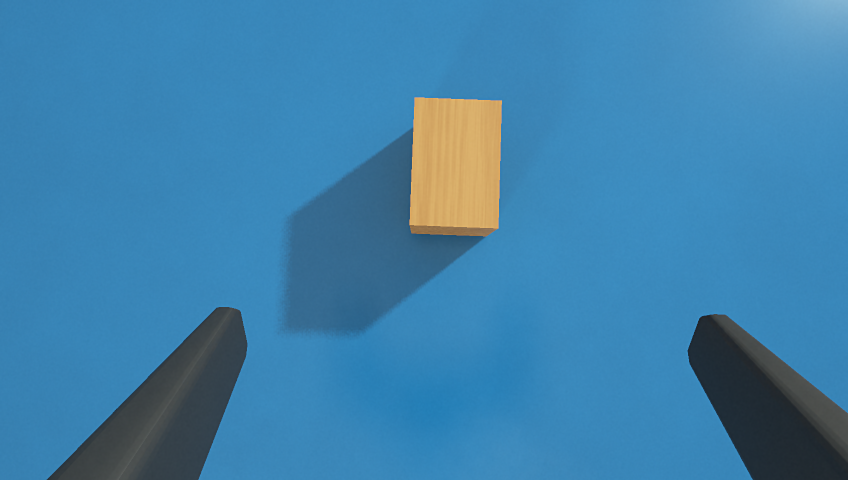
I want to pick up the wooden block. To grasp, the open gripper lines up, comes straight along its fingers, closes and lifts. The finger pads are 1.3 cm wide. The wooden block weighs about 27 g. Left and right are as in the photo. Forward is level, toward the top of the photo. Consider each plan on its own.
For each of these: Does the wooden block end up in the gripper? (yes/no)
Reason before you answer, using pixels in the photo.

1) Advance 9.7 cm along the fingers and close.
Open fingertips: (324, 156) and (576, 160)
Their height above the table: 2.0 cm
Way in: clear.
The fingers overlap it by 2.0 cm from their tips.
Width at the pads: 3.0 cm
Once gripped, the pads press on it head-on.
Weight: about 27 g
Center of mass: (453, 172)
The pads can hold that.
Answer: yes

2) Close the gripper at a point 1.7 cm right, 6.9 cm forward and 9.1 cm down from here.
Open fingertips: (371, 132) and (608, 135)
Their height above the table: 0.8 cm
Way in: clear.
The fingers overlap it by 3.4 cm from their tips.
Width at the pads: 3.0 cm
Once gripped, the pads press on it head-on.
Weight: about 27 g
Center of mass: (453, 172)
The pads can hold that.
Answer: yes

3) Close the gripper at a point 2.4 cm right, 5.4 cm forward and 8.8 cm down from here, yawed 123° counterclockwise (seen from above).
Open fingertips: (444, 68) and (575, 270)
Their height above the table: 1.1 cm
Way in: clear.
The fingers overlap it by 1.7 cm from their tips.
They only catch its edge, so the first finger pushes it aside.
Answer: no

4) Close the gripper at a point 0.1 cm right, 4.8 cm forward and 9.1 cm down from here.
Open fingertips: (331, 183) and (570, 185)
Their height above the table: 0.9 cm
Way in: clear.
The fingers overlap it by 3.1 cm from their tips.
Width at the pads: 3.0 cm
Once gripped, the pads press on it head-on.
Weight: about 27 g
Center of mass: (453, 172)
The pads can hold that.
Answer: yes

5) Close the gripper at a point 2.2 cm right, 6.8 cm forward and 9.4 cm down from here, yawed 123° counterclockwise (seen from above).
Open fingertips: (440, 42) and (566, 236)
Their height above the table: 0.5 cm
Way in: clear.
The fingers overlap it by 0.8 cm from their tips.
They meet a corner or a slope.
That's too steep for friction to hold.
Answer: no

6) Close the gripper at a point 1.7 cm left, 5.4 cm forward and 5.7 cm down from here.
Open fingertips: (257, 145) and (544, 150)
Their height above the table: 4.2 cm
Way in: clear.
Between the pads: nothing. They close 0.7 cm short of it.
Answer: no

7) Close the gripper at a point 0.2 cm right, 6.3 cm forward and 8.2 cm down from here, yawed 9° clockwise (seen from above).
Open fingertips: (329, 120) and (575, 161)
Their height above the table: 1.8 cm
Way in: clear.
The fingers overlap it by 2.3 cm from their tips.
Width at the pads: 3.2 cm
Once gripped, the pads press on it head-on.
Weight: about 27 g
Center of mass: (453, 172)
The pads can hold that.
Answer: yes

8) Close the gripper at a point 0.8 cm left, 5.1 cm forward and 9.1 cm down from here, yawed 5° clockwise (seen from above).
Open fingertips: (308, 165) and (545, 190)
Their height above the table: 0.8 cm
Way in: clear.
The fingers overlap it by 3.3 cm from their tips.
Width at the pads: 3.1 cm
Once gripped, the pads press on it head-on.
Weight: about 27 g
Center of mass: (453, 172)
The pads can hold that.
Answer: yes
